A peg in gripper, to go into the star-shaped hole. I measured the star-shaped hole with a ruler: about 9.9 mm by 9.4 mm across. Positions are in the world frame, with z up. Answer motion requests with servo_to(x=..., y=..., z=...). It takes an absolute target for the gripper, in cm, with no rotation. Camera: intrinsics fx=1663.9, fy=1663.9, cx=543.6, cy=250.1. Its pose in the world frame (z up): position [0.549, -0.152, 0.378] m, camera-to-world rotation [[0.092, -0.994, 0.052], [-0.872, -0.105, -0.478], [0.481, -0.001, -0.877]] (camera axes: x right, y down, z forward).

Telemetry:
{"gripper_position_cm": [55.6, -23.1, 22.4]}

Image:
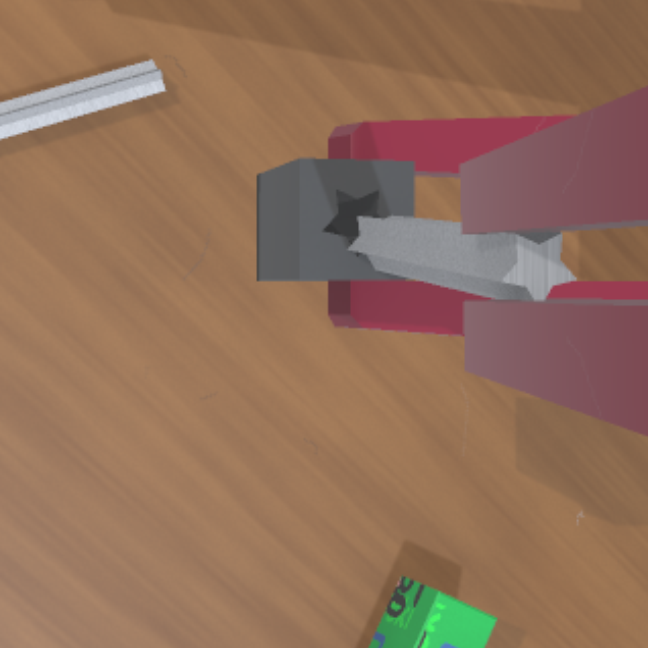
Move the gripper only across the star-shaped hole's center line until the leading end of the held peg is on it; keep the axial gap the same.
servo_to(x=55.9, y=-22.8, z=22.4)
